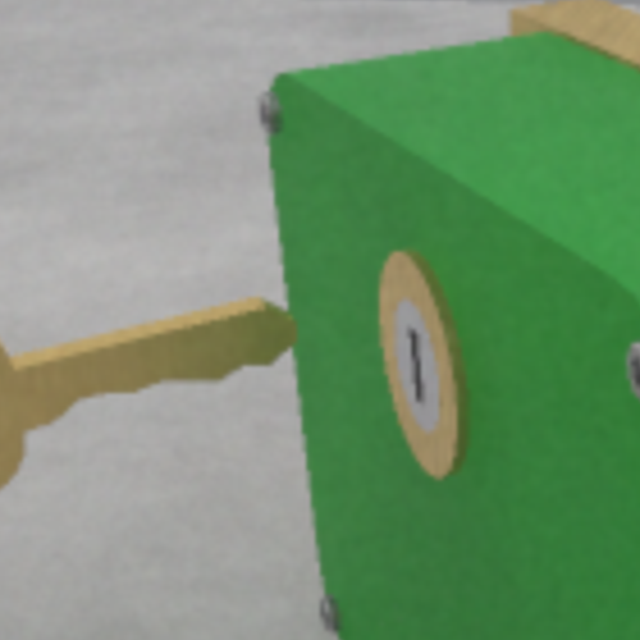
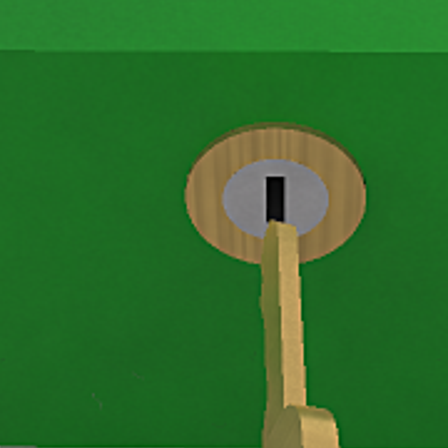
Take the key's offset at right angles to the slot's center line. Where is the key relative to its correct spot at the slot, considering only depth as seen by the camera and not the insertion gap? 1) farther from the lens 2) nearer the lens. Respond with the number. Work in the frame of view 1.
2

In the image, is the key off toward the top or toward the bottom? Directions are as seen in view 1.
Top

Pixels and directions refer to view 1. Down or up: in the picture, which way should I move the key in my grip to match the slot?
down

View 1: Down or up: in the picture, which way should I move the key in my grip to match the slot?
down

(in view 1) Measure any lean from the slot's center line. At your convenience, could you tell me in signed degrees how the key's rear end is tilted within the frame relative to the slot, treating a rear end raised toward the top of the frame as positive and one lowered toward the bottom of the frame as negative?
-3°

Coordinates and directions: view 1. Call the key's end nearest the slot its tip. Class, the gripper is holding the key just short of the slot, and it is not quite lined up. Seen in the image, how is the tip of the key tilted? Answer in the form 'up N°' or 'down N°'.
up 3°

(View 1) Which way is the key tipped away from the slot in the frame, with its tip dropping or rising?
rising
